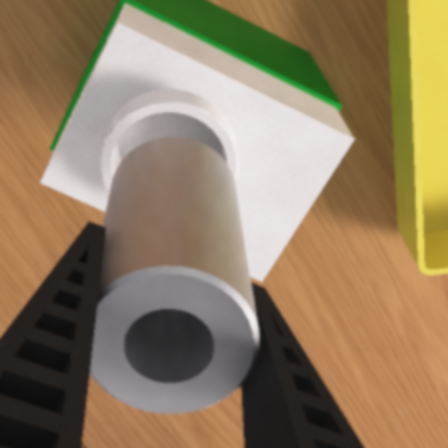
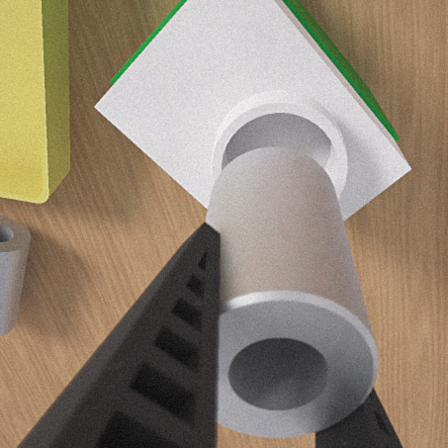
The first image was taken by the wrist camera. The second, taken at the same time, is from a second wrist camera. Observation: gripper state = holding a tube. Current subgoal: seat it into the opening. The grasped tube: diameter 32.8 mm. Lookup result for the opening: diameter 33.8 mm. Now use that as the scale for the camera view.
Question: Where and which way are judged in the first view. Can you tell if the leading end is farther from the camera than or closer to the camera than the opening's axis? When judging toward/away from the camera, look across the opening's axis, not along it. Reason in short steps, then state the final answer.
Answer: The first view: leading end at (173, 194), opening at (169, 166)
The second view: leading end at (273, 208), opening at (279, 171)
Let g be the gap along the axis, d the offset away from the first view's camera, and s the offset to the right in the first view
s ≈ 1.5 mm
In the first view it looks 7.3 mm out along the axis: 0.42 g + 0.91 d - 0.01 s = 7.3
In the second view it looks 9.3 mm out along the axis: 0.39 g - 0.83 d - 0.41 s = 9.3
Solving: g = 21.5 mm, d = -1.9 mm
=> Closer
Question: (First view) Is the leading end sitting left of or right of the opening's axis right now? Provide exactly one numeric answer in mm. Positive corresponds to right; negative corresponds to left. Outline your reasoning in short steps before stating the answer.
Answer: Leading end at (173, 194), opening at (169, 166)
Gap along the axis ≈ 21.5 mm
Pushed straight in, it lands at (174, 160)
Its miss has a component of 5.1 px right
Scale that way ≈ 3.46 px/mm
Offset = 5.1 / 3.46 = 1.5 mm
=> 1.5
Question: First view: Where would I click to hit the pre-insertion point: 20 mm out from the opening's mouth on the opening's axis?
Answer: (167, 198)
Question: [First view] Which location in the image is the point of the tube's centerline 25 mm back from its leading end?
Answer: (172, 245)
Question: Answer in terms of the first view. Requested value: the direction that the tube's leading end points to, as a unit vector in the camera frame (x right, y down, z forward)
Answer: [0.01, -0.36, 0.93]
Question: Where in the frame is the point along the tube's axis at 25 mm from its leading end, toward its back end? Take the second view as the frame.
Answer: (275, 260)
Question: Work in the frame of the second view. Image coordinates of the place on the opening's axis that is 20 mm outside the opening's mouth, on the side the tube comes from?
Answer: (281, 202)
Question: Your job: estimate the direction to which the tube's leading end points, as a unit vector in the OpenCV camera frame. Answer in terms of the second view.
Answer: [-0.01, -0.57, 0.82]
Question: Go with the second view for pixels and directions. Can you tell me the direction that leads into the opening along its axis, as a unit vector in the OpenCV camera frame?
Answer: [-0.01, -0.57, 0.82]
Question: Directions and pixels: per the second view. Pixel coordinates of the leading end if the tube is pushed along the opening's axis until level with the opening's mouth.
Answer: (272, 175)
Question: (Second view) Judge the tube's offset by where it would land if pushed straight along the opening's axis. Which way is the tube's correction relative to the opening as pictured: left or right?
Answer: Right
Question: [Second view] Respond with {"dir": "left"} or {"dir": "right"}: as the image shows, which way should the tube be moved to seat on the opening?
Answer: {"dir": "right"}
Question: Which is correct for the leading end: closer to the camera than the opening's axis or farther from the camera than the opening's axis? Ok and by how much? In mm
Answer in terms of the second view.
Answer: 1.1 mm farther
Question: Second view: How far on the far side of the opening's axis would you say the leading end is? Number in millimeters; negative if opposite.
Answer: 1.1
